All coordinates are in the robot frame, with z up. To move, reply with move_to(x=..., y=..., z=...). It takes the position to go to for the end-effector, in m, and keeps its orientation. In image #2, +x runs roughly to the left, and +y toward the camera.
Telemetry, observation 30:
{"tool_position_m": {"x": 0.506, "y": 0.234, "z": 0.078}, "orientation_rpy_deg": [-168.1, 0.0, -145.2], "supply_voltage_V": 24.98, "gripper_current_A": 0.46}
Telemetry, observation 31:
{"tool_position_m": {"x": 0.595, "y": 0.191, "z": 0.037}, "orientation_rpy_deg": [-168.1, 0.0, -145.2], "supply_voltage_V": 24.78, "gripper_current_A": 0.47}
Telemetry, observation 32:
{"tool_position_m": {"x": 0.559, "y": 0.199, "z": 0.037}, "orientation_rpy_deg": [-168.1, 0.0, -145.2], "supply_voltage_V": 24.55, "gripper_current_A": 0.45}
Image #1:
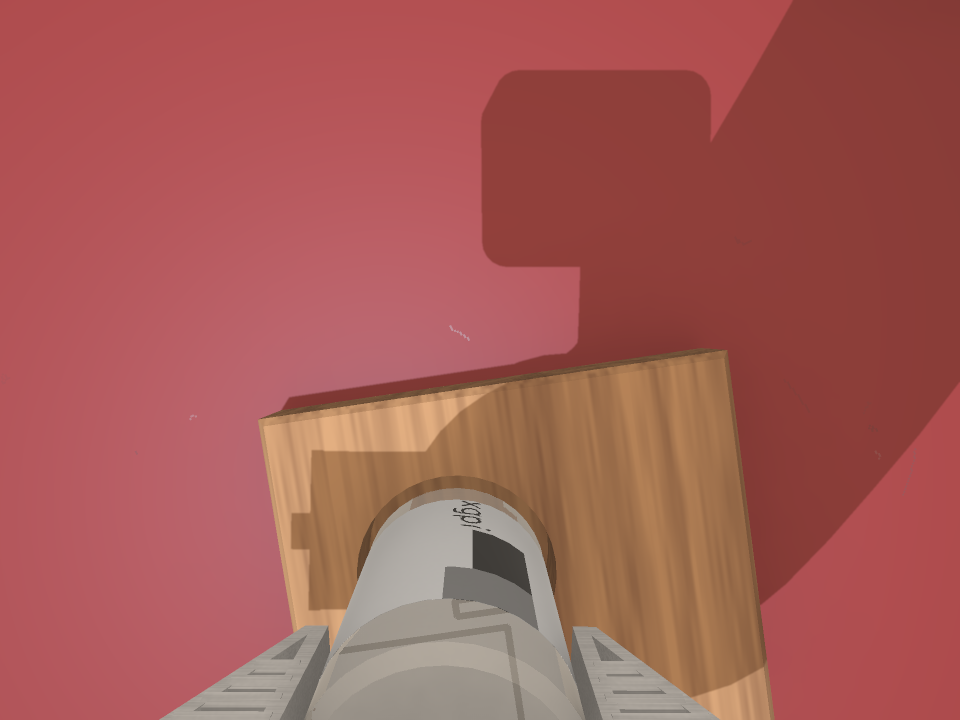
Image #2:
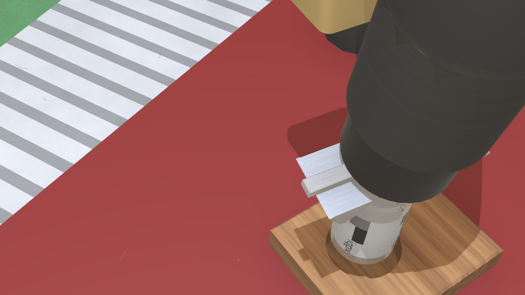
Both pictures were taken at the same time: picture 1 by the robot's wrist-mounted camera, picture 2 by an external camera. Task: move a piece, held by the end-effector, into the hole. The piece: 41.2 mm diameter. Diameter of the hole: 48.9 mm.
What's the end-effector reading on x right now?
0.559

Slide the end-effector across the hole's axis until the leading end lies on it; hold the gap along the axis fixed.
move_to(x=0.557, y=0.202, z=0.037)

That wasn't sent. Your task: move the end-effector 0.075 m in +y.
move_to(x=0.559, y=0.274, z=0.037)
